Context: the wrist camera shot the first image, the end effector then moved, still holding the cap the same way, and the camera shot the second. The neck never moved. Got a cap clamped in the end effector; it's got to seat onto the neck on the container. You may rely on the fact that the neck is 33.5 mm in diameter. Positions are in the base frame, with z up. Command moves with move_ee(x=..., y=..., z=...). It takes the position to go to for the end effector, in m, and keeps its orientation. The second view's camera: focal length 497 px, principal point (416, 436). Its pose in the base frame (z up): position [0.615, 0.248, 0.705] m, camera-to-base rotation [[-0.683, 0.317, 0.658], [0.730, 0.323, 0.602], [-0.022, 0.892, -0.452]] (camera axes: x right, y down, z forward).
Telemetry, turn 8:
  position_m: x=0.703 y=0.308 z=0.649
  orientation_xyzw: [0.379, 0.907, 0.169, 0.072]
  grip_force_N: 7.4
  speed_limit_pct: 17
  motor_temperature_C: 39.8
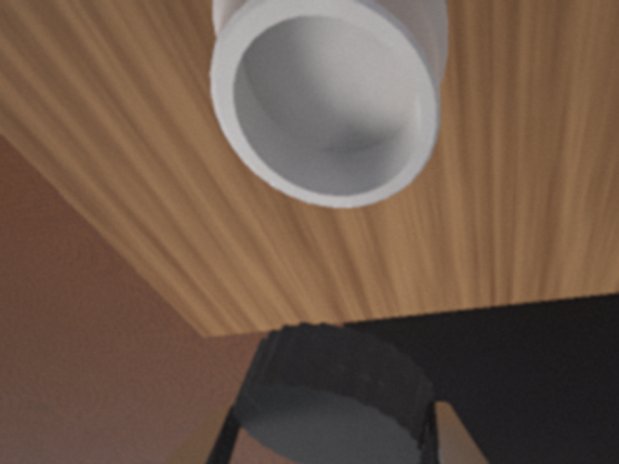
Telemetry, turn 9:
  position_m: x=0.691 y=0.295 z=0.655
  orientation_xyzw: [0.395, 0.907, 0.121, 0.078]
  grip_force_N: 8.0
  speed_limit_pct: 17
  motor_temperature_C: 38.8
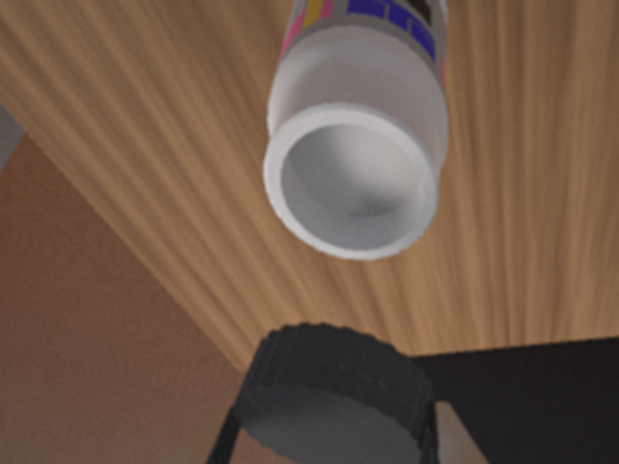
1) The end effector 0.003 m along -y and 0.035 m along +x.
move_ee(x=0.726, y=0.292, z=0.655)

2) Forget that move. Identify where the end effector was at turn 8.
x=0.703 y=0.308 z=0.649
